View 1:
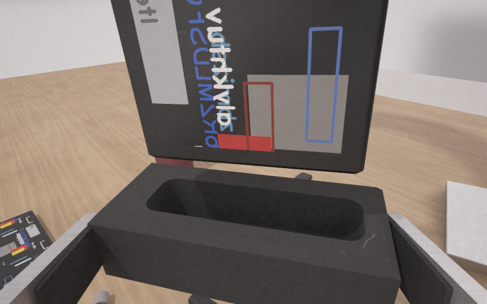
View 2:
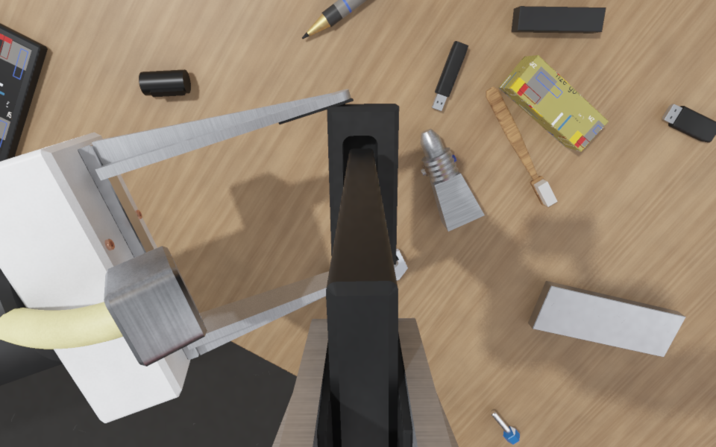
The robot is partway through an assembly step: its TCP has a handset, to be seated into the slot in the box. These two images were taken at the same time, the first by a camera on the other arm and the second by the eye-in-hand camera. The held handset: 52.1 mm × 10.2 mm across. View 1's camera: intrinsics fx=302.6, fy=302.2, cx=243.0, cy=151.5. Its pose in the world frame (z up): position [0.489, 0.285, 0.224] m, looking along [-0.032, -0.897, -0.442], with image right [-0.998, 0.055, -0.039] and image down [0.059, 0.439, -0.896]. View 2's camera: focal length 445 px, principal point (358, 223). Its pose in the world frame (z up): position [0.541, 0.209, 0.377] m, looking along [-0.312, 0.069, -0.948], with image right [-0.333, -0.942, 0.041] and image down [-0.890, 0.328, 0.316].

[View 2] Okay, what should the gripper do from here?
It's lined up and straight, so guide it straight in.
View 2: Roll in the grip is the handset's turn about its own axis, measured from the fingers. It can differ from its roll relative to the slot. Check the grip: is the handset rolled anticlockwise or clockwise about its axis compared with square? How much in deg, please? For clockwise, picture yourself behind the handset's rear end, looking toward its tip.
anticlockwise, 0.4 degrees
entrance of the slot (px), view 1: (250, 204)
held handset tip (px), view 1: (250, 157)
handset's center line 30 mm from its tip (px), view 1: (242, 28)
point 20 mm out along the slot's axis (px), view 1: (247, 137)
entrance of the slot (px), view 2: (360, 198)
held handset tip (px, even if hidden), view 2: (362, 207)
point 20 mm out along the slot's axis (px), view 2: (361, 210)
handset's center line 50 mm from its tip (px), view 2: (362, 248)
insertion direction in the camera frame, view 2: [-0.01, -0.32, 0.95]
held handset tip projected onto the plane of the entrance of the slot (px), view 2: (361, 199)
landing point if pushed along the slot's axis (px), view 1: (252, 203)
